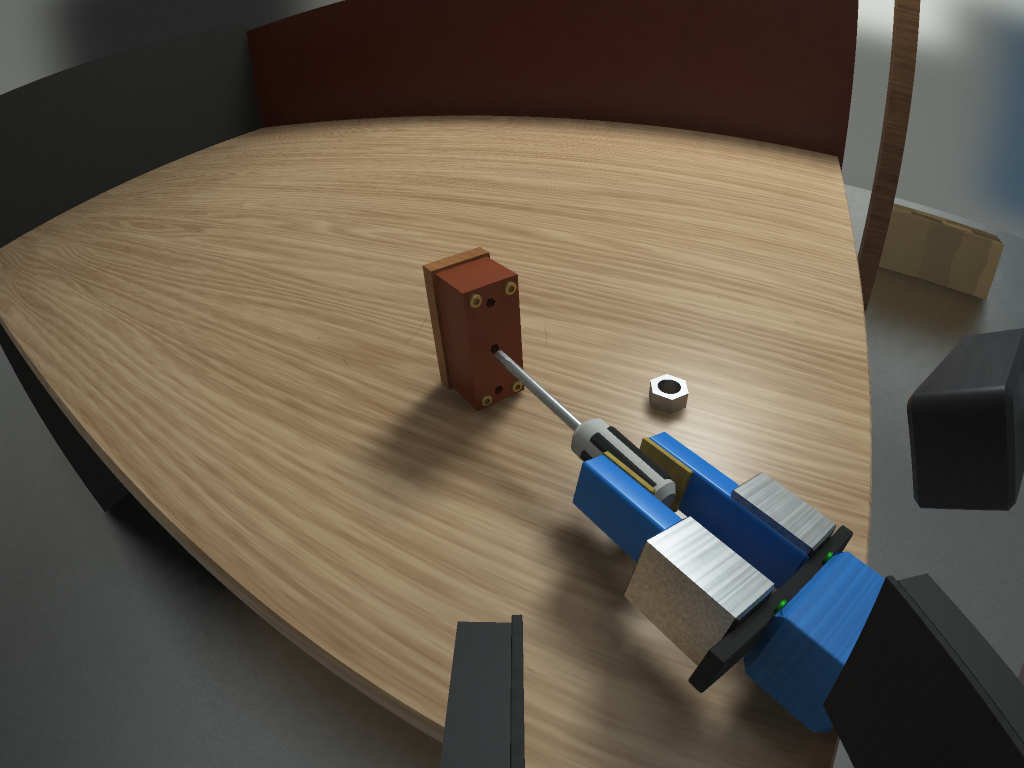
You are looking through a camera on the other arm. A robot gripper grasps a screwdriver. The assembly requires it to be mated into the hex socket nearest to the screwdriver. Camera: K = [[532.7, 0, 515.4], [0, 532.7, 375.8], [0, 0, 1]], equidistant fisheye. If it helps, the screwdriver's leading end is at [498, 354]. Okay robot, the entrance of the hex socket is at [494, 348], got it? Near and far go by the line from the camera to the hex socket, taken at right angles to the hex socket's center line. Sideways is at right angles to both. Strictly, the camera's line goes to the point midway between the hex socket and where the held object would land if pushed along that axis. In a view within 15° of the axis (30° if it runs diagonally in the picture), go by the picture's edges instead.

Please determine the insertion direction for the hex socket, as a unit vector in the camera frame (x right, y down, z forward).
[-0.57, -0.47, 0.68]
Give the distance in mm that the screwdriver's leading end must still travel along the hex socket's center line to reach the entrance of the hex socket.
6.5 mm
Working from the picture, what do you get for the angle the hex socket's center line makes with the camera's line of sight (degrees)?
44°
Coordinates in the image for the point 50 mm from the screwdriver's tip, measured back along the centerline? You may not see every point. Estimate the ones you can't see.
[561, 412]
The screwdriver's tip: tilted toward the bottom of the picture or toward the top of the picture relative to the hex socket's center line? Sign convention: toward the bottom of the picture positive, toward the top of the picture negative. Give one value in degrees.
-3
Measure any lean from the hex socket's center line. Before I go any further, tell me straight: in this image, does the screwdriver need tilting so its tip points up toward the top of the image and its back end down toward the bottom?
No
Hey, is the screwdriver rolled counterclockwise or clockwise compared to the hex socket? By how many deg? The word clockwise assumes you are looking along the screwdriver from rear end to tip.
Unclear from this view: probably between 27° clockwise and 5° counterclockwise. I'd look again from closer, or from another side.
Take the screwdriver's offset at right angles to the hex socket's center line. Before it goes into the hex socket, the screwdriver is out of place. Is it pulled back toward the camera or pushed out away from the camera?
Pulled back
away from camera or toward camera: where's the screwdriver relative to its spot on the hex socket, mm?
toward camera, 2.0 mm
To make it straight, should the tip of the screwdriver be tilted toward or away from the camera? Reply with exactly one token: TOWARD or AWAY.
AWAY
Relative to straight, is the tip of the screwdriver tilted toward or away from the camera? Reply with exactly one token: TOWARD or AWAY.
TOWARD
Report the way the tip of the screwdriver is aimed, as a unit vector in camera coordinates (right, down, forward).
[-0.57, -0.52, 0.64]
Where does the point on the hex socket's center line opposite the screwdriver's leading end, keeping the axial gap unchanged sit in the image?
[502, 354]
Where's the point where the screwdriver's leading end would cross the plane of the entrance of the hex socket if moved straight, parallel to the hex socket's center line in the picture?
[491, 348]
